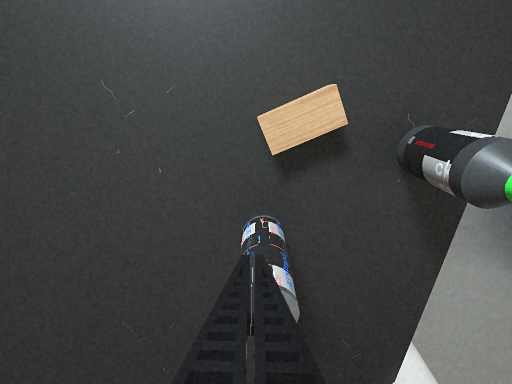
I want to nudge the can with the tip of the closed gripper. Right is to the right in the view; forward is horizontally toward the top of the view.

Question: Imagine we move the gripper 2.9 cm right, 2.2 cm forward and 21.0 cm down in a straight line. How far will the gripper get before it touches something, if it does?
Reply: About 17.4 cm
